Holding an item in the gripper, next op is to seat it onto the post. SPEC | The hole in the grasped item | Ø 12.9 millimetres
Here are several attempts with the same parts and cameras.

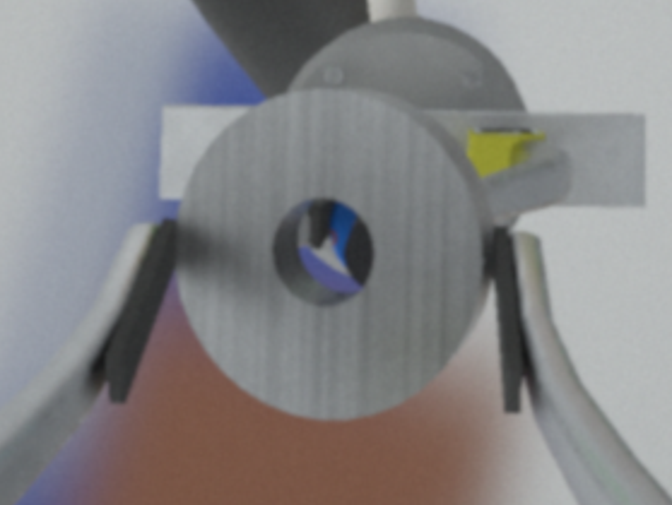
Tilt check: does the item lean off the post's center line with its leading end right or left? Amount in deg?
right, 14 degrees
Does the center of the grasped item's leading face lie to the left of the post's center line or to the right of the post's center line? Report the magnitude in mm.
left, 4.2 mm
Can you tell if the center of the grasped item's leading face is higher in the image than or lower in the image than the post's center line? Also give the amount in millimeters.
higher, 2.7 mm

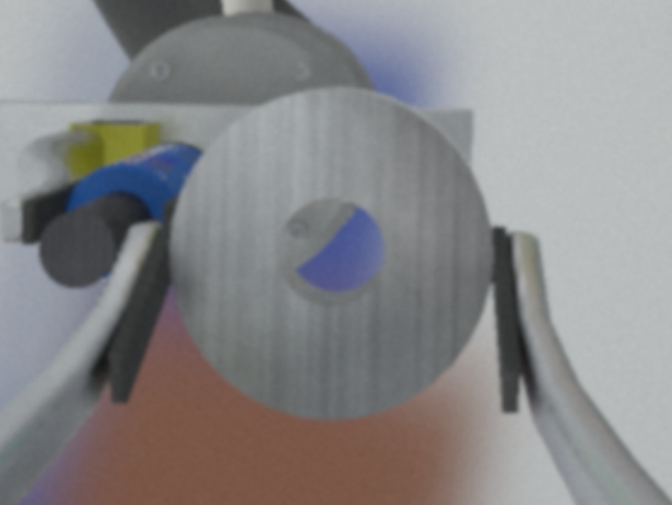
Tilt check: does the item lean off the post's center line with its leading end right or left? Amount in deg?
right, 1 degree
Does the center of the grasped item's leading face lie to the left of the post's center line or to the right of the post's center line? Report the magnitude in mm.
right, 33.5 mm
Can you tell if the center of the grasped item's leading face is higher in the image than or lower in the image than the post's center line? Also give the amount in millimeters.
higher, 1.3 mm

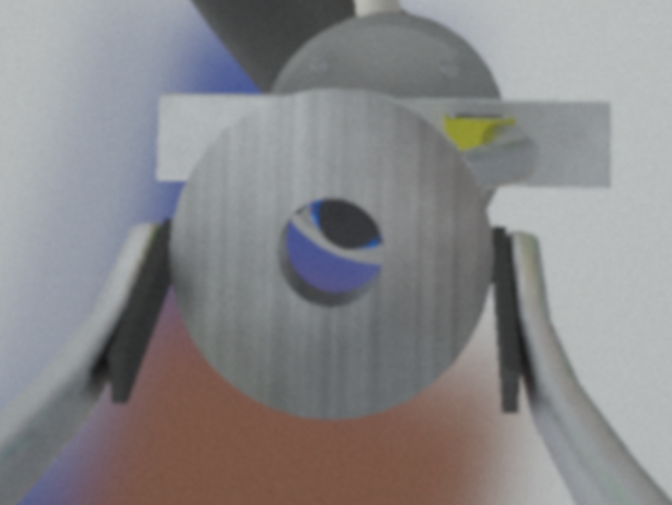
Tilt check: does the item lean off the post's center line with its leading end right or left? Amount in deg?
0 degrees
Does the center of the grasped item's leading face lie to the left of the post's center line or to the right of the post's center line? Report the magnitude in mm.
0.0 mm
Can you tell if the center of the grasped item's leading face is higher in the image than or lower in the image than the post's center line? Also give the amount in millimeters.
higher, 0.5 mm

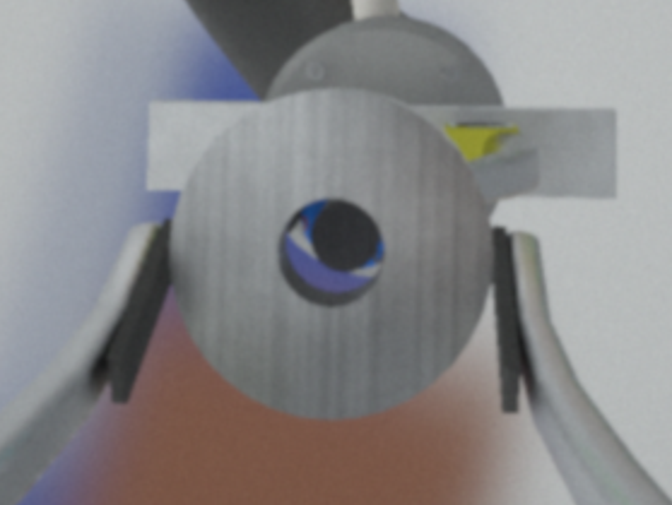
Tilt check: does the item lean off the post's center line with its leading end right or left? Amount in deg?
0 degrees
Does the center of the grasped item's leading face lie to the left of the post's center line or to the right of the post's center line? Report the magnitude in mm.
0.0 mm
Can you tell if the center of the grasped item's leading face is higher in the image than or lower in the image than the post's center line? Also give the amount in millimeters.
higher, 1.9 mm
